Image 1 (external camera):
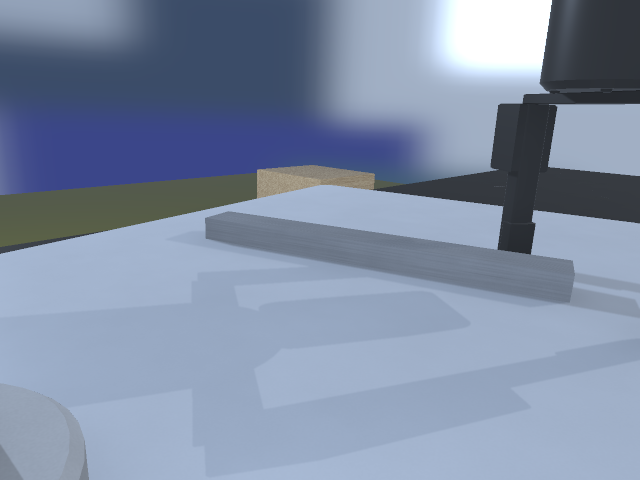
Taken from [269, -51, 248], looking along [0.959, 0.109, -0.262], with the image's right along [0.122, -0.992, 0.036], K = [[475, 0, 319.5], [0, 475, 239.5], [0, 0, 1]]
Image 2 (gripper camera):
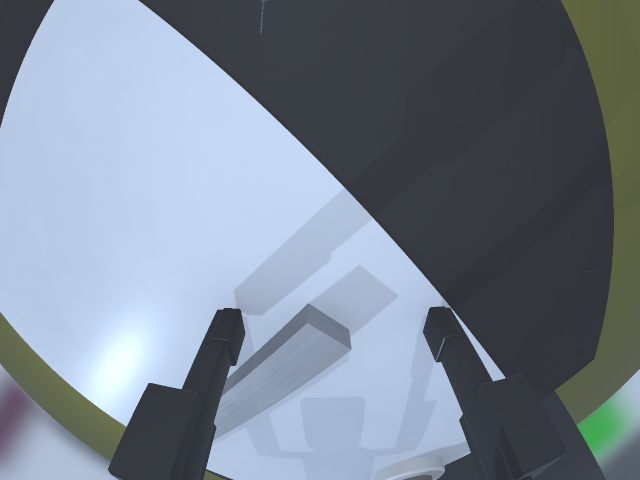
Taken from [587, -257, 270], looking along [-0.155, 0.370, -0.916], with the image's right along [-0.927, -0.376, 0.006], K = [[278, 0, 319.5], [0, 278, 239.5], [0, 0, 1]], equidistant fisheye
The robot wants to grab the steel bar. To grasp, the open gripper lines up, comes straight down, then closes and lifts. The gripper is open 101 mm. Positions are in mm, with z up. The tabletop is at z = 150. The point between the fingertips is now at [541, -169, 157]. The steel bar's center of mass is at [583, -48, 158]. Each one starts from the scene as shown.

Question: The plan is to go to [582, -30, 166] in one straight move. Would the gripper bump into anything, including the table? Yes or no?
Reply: No

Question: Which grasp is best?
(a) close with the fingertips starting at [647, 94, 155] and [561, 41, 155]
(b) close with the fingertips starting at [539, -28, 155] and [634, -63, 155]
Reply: (b)

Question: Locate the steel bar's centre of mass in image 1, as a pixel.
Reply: [366, 248]

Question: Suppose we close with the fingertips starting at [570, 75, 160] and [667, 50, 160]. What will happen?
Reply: It swings in the fingers, since they grip too far from its center of mass.

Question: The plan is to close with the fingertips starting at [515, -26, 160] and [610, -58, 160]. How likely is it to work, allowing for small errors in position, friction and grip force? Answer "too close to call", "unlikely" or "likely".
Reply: likely

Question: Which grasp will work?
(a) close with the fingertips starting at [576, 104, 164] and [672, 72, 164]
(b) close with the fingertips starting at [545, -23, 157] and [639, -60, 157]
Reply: (b)

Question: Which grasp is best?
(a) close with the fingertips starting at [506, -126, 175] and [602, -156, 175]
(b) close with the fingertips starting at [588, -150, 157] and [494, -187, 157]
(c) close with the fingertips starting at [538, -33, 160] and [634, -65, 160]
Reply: (c)

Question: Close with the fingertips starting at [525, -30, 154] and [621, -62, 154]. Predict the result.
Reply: It's held firmly, and lifts cleanly.
